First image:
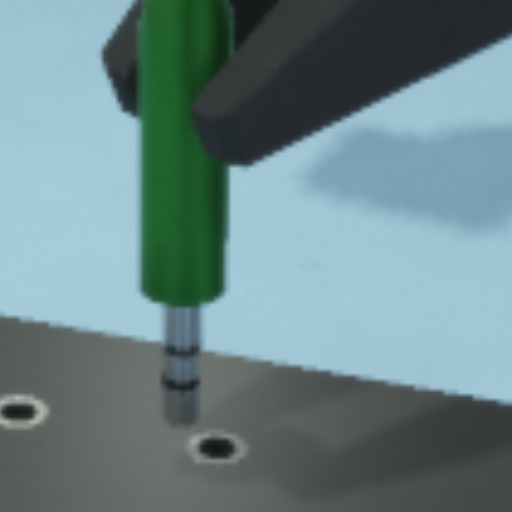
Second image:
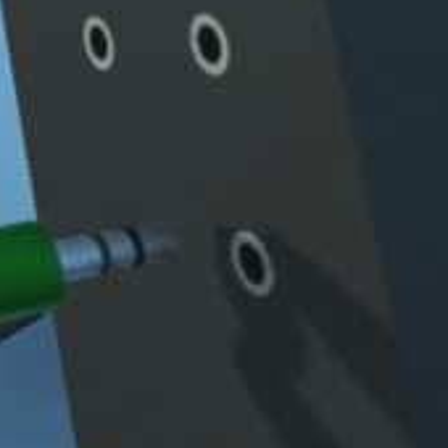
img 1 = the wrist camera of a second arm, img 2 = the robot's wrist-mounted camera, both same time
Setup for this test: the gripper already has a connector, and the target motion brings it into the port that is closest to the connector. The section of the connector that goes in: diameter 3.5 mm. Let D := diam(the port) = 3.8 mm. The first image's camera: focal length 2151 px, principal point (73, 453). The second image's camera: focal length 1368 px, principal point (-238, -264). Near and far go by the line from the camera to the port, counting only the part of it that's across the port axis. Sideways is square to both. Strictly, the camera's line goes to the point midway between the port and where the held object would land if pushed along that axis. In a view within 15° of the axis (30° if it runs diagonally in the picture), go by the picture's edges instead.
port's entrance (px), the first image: (216, 448)
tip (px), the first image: (180, 420)
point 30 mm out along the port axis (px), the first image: (233, 160)
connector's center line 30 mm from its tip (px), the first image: (185, 119)
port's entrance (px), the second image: (251, 263)
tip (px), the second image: (171, 238)
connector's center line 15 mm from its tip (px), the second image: (31, 266)
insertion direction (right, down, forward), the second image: [0.94, -0.08, 0.32]
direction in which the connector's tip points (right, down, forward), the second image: [0.95, -0.05, 0.32]
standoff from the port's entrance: 0.0052 m
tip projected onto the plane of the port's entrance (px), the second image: (218, 228)
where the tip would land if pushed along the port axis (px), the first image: (178, 467)

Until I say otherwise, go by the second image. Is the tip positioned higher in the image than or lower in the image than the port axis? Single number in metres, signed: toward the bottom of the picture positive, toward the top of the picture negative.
-0.0036

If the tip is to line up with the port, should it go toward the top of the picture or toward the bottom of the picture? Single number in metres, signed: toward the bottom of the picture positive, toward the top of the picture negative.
0.0036

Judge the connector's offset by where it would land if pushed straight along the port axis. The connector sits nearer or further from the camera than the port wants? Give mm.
Further, 3.5 mm.

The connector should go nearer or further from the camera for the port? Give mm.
Nearer, 3.5 mm.

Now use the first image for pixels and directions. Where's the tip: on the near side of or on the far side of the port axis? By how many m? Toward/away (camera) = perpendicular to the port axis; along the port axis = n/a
near side, 0.0036 m
